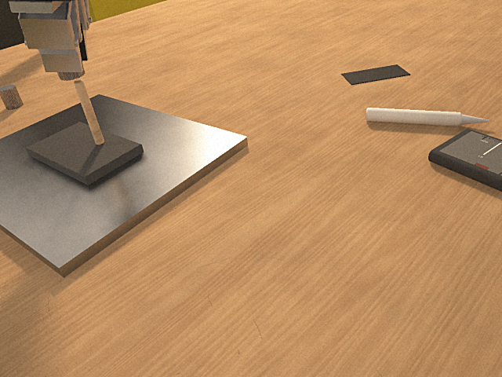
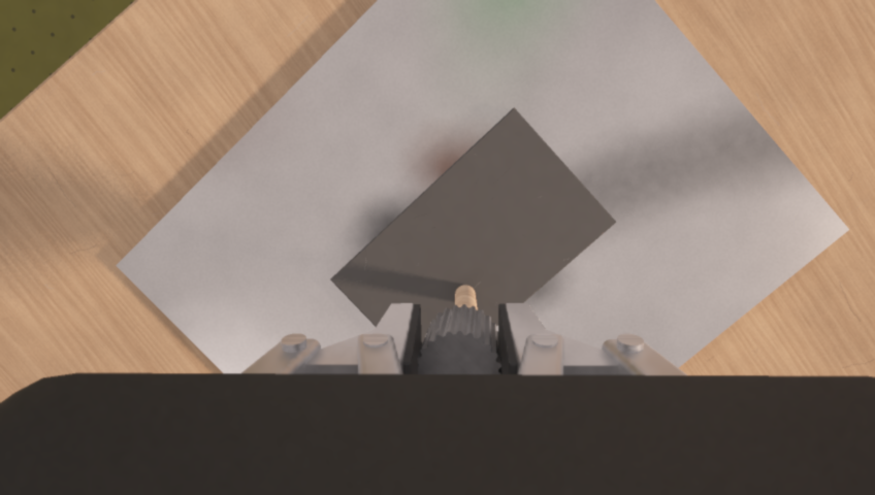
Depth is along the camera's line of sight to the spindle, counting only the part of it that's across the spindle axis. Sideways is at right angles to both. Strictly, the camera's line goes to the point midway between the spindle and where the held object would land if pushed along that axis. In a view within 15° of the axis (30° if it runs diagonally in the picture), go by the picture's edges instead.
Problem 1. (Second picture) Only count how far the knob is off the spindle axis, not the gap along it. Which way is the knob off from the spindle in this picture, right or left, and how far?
Left, 1.2 mm

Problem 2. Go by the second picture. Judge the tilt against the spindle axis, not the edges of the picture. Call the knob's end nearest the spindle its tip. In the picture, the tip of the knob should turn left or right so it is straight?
left

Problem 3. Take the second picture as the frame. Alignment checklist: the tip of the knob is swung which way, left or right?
right

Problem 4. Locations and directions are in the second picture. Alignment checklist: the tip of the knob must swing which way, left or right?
left

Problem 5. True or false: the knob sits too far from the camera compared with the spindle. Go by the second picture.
False

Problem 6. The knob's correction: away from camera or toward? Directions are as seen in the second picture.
Away from the camera.
